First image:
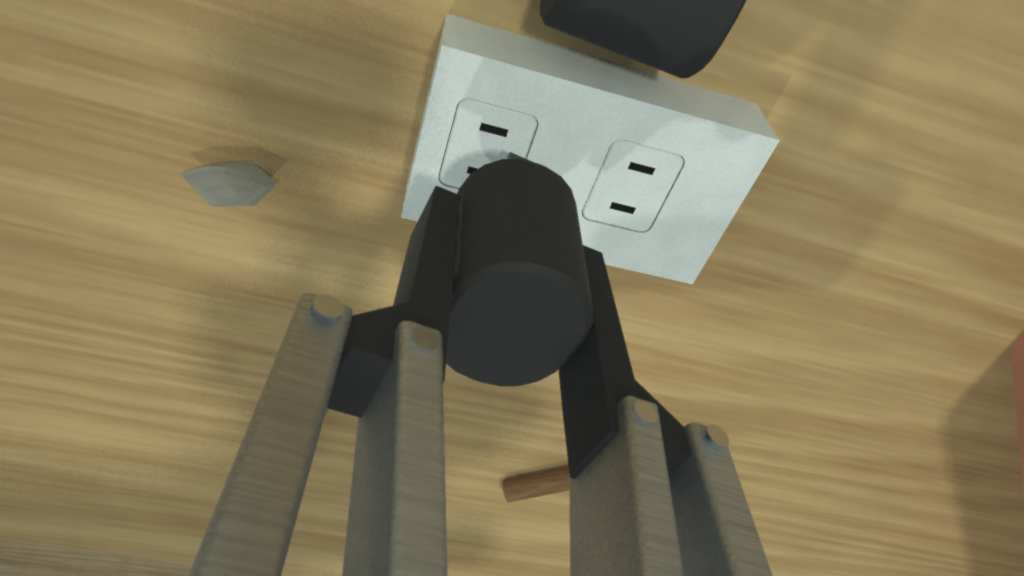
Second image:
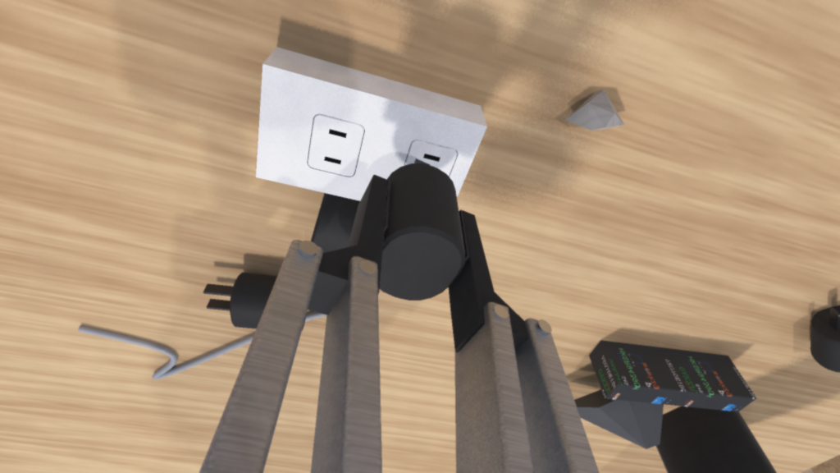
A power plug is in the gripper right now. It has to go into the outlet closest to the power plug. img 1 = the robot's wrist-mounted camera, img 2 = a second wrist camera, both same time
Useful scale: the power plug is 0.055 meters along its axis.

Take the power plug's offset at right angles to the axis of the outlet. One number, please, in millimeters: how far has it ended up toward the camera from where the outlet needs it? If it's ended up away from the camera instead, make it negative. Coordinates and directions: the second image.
+3 mm

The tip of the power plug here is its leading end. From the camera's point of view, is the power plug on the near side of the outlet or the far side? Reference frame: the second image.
The near side.

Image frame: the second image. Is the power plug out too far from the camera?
No

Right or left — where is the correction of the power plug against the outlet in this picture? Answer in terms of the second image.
Right

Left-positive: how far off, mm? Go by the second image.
5 mm

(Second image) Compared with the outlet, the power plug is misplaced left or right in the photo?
Left

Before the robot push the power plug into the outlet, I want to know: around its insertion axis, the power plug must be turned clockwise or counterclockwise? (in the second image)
Counterclockwise
